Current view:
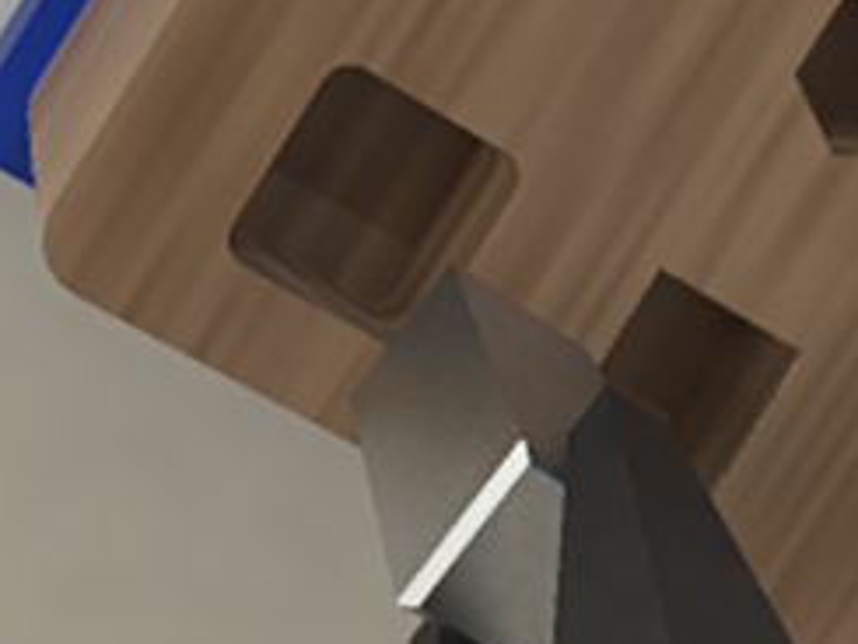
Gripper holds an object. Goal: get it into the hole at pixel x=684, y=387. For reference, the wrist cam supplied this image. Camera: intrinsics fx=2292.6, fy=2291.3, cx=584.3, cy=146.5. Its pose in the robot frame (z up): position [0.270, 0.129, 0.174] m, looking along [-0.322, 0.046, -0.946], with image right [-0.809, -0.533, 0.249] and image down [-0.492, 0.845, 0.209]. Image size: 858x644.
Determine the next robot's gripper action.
Swing the object's tail end 3° to the right and 5° toward the top of the picture, pivoting on its tip. Twist it 3° anticlockwise, as seen from its tail end. Shift the object 16.0 mm to the right and 4.4 mm toward the bottom of the picture. Then slide it straight in.
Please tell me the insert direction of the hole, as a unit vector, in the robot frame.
[0.00, 0.00, -1.00]
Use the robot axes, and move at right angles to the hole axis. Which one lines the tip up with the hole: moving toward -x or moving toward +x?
-x
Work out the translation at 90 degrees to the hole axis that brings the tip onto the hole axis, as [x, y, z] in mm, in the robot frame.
[-15.8, -5.1, 0.0]
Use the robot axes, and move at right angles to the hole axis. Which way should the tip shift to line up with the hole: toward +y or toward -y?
-y
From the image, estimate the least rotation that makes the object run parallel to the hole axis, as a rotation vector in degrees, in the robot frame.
[6, 0, 0]
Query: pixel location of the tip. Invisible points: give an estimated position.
(467, 369)
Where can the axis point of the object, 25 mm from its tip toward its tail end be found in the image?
(535, 553)
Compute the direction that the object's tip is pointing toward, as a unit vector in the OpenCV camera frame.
[-0.19, -0.29, 0.94]
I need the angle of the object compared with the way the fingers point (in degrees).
12°
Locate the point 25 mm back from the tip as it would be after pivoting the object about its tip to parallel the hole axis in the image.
(564, 513)
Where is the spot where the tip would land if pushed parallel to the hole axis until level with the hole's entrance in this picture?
(449, 341)
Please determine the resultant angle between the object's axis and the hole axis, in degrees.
6°
